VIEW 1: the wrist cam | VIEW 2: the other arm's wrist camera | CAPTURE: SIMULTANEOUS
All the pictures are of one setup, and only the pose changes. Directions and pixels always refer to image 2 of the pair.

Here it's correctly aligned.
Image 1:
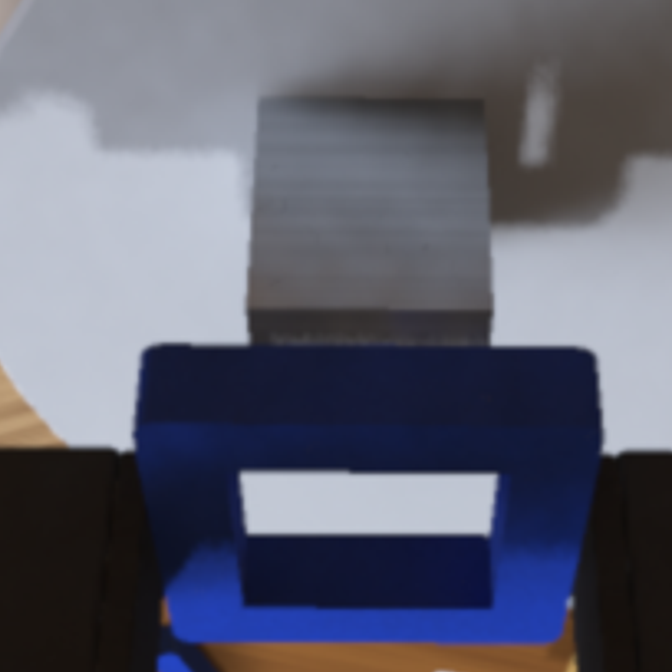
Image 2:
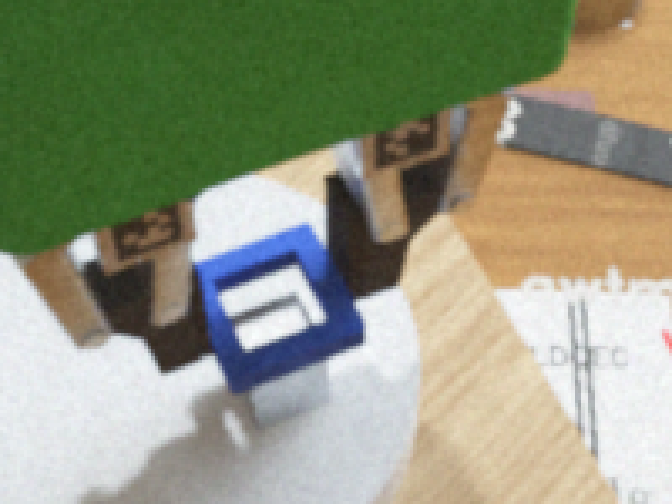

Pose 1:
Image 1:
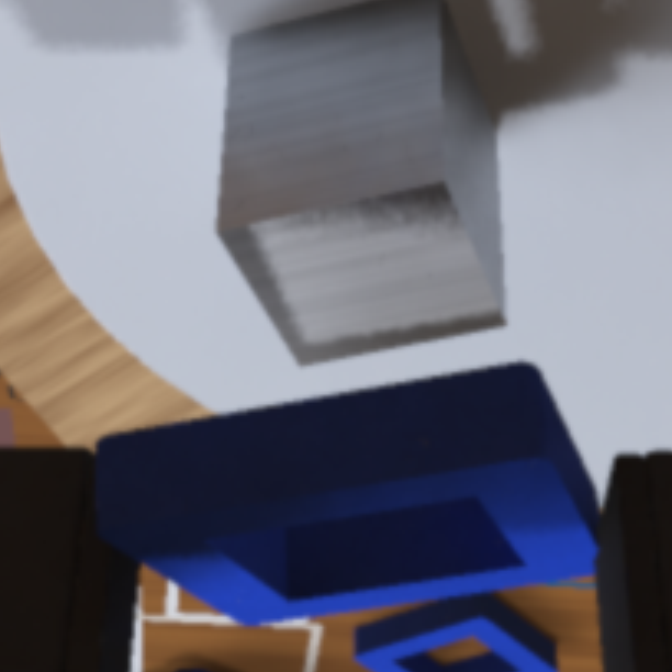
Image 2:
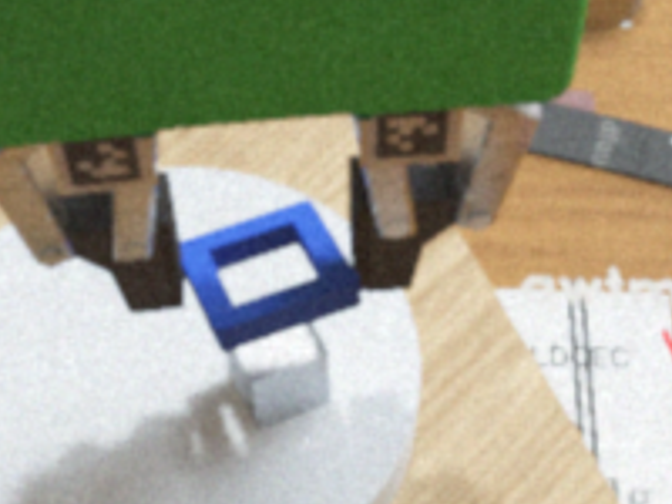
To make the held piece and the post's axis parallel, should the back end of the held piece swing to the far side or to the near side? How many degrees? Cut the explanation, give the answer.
14 degrees to the near side
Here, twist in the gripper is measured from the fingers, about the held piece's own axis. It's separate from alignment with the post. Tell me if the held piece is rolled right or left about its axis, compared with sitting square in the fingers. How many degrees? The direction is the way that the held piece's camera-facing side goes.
15 degrees right
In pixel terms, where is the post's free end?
[274, 335]
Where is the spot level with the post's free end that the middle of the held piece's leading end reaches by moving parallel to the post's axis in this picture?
[273, 327]

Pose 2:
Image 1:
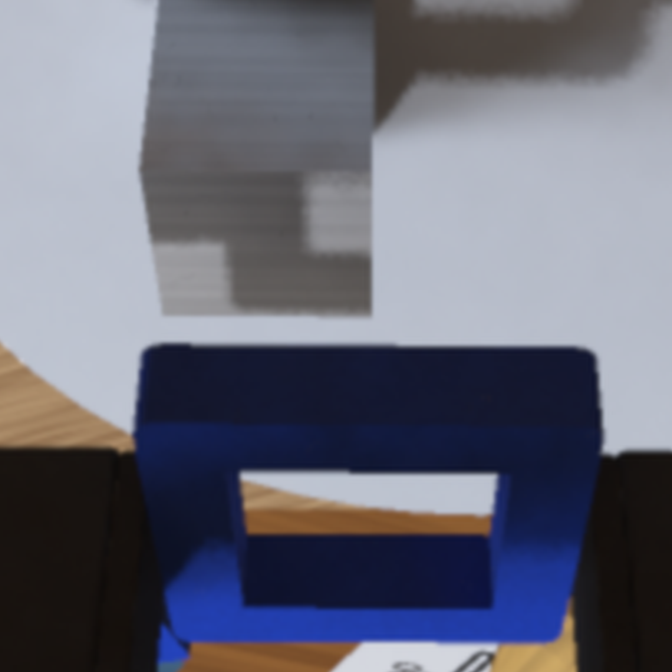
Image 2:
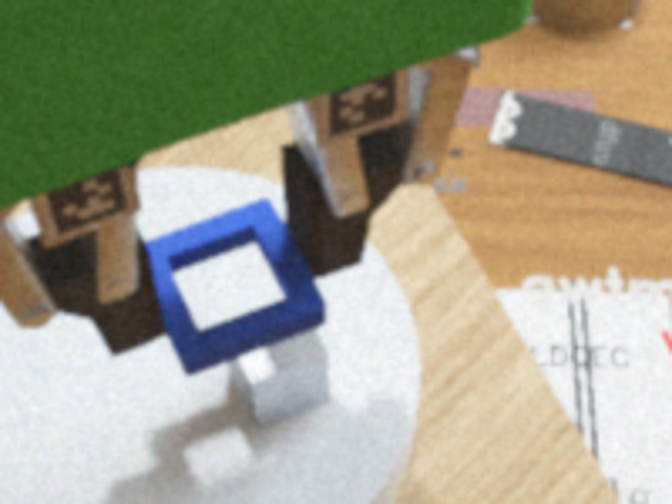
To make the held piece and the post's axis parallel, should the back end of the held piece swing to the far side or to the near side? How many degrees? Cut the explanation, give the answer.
0 degrees
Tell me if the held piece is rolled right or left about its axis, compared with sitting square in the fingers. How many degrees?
0 degrees
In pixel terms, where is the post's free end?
[274, 335]
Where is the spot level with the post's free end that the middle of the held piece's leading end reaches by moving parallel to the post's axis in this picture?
[237, 350]

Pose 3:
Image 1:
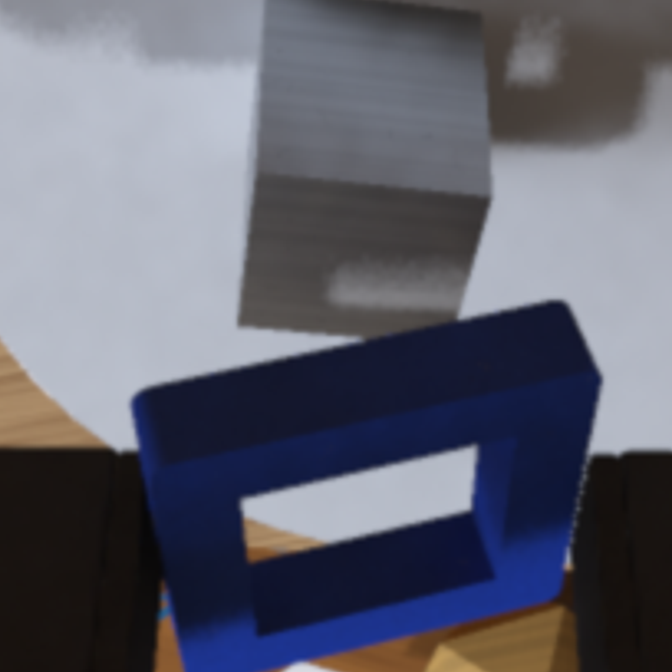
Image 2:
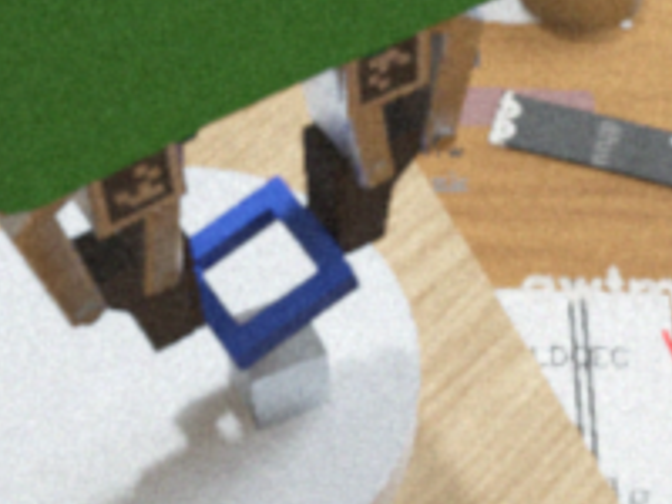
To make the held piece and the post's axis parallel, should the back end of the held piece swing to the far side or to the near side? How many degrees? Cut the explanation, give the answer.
6 degrees to the far side
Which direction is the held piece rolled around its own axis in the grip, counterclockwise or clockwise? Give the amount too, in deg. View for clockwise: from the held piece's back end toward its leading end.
0 degrees
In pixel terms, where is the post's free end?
[274, 335]
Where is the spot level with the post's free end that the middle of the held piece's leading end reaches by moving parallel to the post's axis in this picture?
[269, 326]
